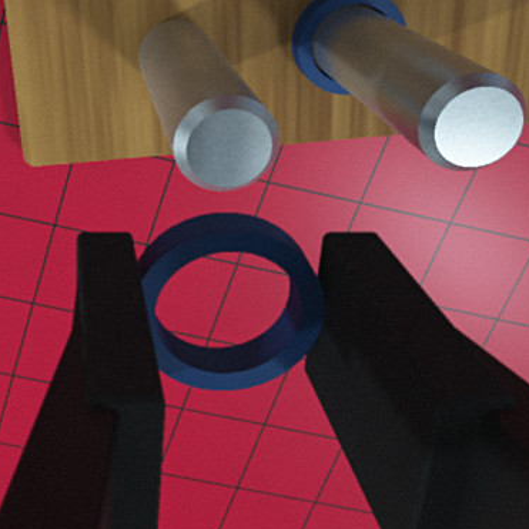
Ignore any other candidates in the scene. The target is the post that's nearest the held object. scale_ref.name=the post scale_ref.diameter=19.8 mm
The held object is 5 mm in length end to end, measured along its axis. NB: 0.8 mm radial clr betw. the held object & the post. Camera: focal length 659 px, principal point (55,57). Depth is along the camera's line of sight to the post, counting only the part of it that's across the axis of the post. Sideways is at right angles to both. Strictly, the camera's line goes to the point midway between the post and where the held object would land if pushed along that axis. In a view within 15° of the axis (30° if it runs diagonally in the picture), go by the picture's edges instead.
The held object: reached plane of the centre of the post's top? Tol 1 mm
No
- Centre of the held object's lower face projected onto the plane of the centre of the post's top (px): (189,210)
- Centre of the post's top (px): (229,149)
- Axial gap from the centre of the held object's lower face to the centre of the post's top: 23.9 mm
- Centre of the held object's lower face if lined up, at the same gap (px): (269,218)
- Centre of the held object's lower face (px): (219,290)
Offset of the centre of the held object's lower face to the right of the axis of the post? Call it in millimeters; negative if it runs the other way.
-11.3
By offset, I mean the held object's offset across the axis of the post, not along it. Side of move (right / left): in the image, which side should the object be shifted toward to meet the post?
Right
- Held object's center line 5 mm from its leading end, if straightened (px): (227,312)
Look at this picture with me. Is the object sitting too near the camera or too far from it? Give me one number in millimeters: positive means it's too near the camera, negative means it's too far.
-8.7 mm
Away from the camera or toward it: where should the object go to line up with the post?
Toward it
